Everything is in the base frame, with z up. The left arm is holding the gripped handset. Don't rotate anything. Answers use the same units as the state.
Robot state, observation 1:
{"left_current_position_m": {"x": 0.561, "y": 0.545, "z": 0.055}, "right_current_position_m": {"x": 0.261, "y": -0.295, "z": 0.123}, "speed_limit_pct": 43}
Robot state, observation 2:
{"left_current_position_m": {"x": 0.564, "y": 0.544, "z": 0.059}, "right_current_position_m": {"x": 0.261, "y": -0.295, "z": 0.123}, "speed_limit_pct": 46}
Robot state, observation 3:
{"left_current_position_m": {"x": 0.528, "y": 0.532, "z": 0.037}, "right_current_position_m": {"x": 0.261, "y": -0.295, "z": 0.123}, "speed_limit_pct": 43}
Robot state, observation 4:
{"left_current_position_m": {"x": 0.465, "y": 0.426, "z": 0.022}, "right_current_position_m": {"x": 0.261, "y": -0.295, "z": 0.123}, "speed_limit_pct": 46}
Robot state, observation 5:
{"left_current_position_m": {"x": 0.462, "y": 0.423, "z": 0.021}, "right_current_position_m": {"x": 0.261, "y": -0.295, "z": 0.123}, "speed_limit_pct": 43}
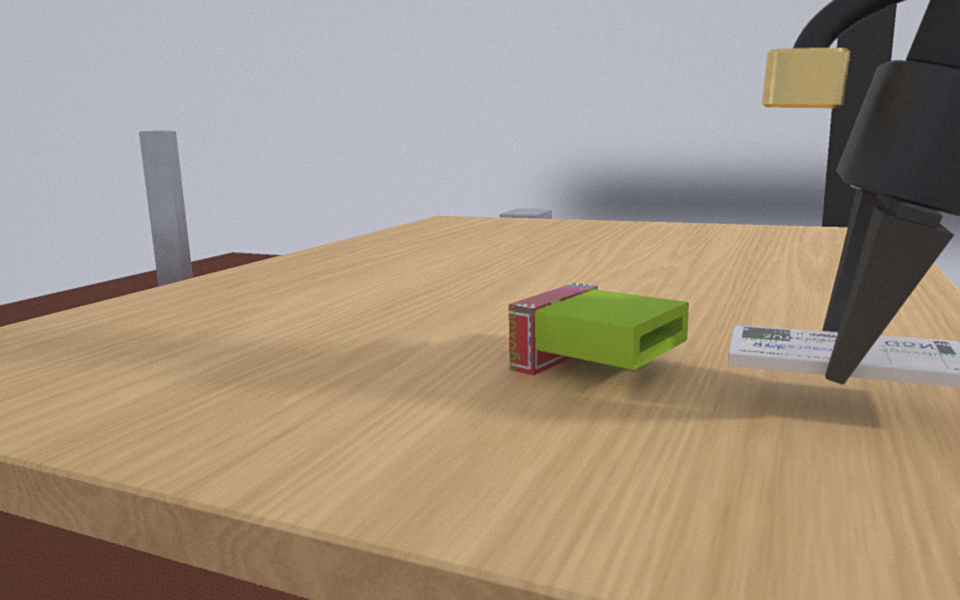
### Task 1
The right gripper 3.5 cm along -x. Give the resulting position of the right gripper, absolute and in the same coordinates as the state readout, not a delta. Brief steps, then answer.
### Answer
Now at {"x": 0.261, "y": -0.295, "z": 0.123}
Move by {"x": -0.035, "y": 0.000, "z": 0.000}
x: 0.261 - 0.035 = 0.226
y: -0.295 + 0.000 = -0.295
z: 0.123 + 0.000 = 0.123
Answer: {"x": 0.226, "y": -0.295, "z": 0.123}
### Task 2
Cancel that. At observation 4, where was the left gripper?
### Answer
{"x": 0.465, "y": 0.426, "z": 0.022}
